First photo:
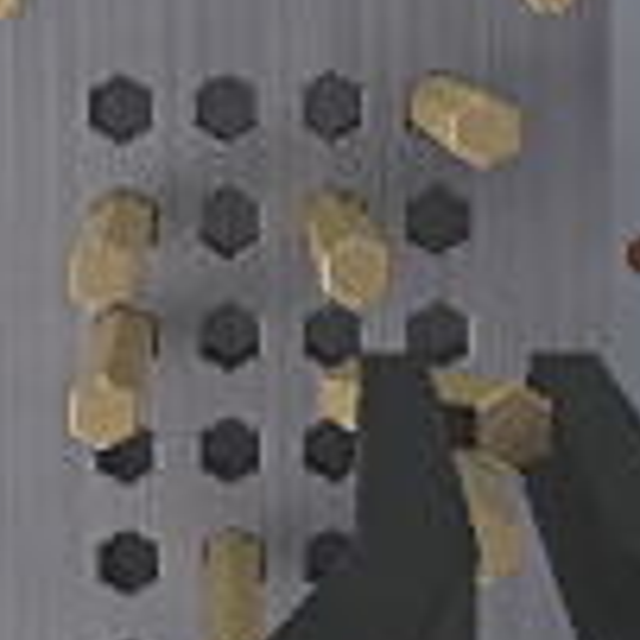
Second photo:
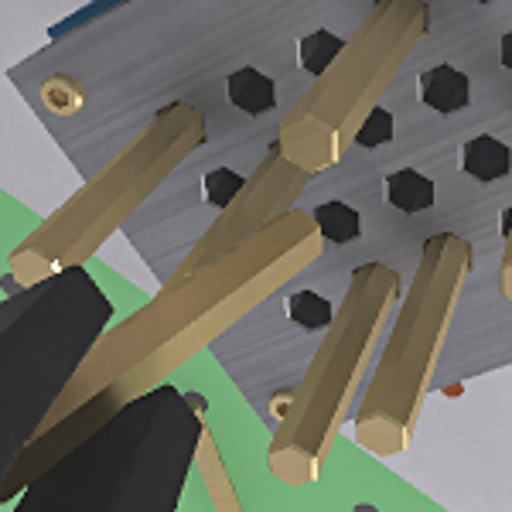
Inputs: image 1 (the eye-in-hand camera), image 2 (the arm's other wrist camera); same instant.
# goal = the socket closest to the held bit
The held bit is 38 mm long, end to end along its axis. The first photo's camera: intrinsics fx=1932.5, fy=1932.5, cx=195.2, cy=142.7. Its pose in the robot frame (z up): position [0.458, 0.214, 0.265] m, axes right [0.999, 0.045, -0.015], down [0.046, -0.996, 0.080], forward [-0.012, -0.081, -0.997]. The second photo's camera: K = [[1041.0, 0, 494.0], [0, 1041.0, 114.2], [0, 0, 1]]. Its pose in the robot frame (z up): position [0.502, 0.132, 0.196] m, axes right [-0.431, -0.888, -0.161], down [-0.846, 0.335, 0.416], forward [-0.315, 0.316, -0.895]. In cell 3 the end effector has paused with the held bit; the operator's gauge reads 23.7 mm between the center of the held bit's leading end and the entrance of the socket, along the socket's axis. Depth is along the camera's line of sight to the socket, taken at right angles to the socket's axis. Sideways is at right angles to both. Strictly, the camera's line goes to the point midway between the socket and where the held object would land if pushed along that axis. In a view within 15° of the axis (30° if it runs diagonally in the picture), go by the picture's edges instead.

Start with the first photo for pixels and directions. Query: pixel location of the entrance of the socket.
(334, 337)
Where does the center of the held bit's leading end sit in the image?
(350, 394)
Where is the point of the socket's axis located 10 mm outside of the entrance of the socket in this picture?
(341, 358)
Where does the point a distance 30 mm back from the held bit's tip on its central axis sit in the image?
(472, 420)
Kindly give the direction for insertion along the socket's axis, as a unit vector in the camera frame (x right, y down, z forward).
[0.02, -0.08, 1.00]
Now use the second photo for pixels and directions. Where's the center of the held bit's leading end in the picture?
(301, 233)
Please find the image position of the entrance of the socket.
(366, 125)
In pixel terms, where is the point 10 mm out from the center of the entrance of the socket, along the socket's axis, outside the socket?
(341, 166)
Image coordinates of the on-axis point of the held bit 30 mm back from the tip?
(64, 406)
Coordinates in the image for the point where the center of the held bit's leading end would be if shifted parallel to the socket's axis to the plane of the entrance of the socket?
(368, 126)
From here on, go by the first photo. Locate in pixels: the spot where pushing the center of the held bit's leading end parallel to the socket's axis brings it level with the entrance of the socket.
(333, 339)
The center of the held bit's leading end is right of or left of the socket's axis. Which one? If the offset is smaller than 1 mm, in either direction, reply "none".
none
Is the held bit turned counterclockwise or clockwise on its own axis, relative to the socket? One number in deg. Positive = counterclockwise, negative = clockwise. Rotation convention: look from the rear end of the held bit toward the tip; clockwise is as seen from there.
0.0
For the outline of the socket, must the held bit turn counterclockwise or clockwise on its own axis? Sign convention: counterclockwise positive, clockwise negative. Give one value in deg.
0.0
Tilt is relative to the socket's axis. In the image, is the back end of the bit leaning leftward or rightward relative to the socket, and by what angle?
Rightward, 11.2°
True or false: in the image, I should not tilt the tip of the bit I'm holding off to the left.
True
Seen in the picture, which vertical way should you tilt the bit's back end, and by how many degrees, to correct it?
Down, 8.7°
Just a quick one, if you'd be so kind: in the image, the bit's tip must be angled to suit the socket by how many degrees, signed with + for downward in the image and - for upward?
-8.7°
